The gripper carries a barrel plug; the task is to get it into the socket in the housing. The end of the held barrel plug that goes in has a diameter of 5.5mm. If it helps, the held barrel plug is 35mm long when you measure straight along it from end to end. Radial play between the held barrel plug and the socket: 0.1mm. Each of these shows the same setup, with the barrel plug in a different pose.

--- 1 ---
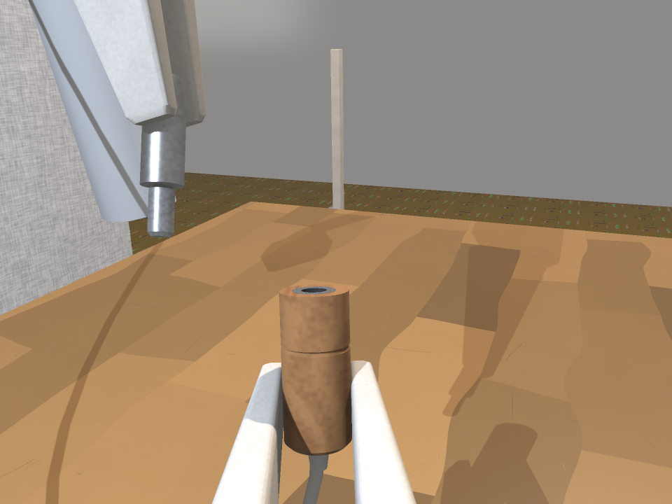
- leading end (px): x=160, y=236
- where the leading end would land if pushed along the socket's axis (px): x=163, y=297

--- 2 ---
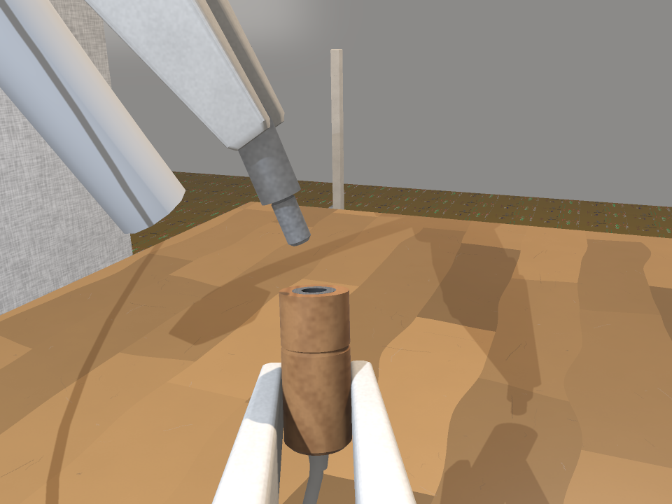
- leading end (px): x=300, y=242
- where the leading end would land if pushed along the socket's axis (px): x=302, y=290
